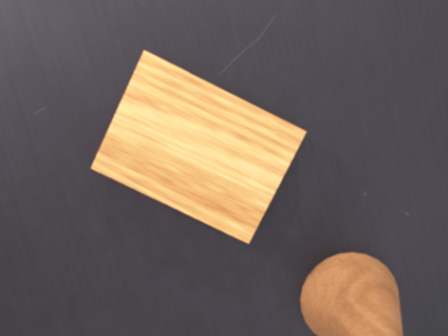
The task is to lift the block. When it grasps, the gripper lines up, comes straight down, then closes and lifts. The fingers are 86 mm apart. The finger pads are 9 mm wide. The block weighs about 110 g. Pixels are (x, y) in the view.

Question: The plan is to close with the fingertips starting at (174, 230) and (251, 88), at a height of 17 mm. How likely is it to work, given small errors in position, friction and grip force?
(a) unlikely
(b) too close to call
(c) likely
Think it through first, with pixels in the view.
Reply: Way in: clear.
The fingers overlap it by 17 mm from their tips.
Width at the pads: 62 mm
Once gripped, the pads press on it head-on.
Weight: about 110 g
Center of mass: (199, 147), 9 mm horizontally from the middle of where it's gripped
The pads can hold that.
Answer: c
